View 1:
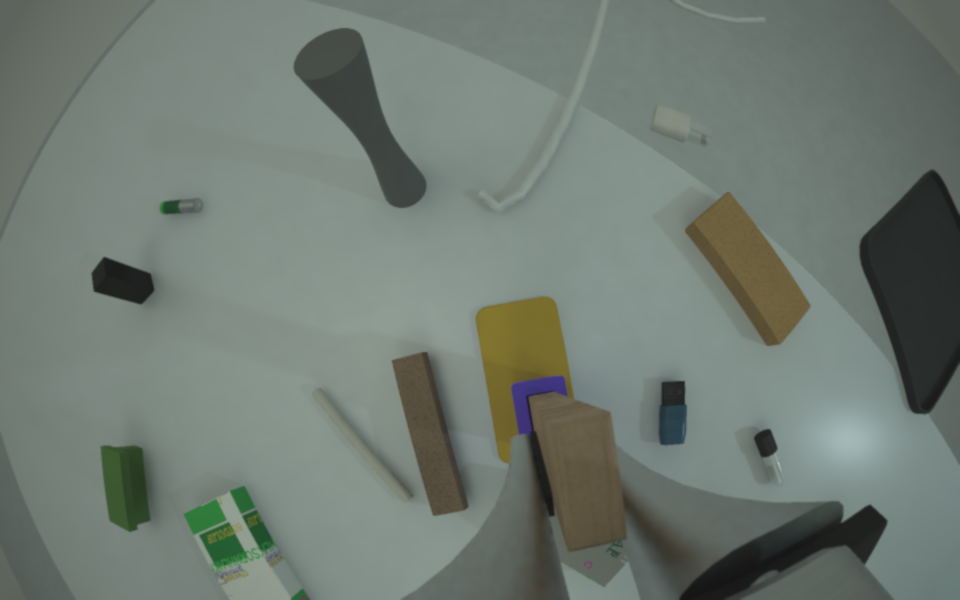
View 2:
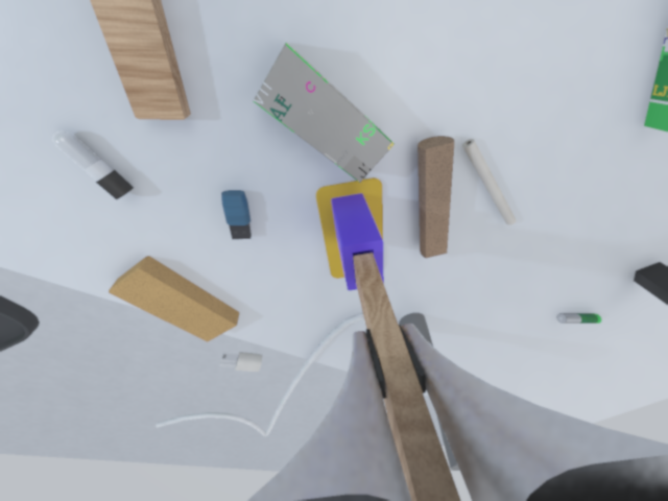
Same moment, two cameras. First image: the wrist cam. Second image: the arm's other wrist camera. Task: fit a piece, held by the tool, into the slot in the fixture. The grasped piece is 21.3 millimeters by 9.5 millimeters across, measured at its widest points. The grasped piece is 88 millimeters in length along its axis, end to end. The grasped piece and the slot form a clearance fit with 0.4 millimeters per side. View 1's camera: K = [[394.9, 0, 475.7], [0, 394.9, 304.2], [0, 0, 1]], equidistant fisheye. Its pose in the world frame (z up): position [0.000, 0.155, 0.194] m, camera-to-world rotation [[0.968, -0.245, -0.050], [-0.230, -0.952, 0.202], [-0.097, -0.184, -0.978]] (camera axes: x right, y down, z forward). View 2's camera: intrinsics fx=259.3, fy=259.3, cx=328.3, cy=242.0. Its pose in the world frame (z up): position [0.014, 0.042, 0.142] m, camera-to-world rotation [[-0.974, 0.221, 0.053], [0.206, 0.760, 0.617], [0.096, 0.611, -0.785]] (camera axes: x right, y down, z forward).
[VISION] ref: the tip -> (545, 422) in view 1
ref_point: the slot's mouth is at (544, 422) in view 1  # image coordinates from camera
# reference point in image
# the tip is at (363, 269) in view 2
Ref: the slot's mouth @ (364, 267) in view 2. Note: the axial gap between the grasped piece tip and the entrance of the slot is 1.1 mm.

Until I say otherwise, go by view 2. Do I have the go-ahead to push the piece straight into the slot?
Yes. It's lined up and straight, so push it straight in.
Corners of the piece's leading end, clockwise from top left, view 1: (531, 398), (551, 394), (560, 445), (539, 449)
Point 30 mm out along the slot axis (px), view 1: (552, 433)
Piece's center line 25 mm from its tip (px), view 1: (552, 431)
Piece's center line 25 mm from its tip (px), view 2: (375, 309)
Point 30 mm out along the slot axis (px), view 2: (378, 316)
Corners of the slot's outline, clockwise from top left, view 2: (352, 252), (373, 249), (374, 280), (355, 283)
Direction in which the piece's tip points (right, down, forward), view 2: [-0.10, -0.61, 0.79]
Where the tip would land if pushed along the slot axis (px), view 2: (363, 267)
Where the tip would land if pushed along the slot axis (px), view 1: (545, 421)
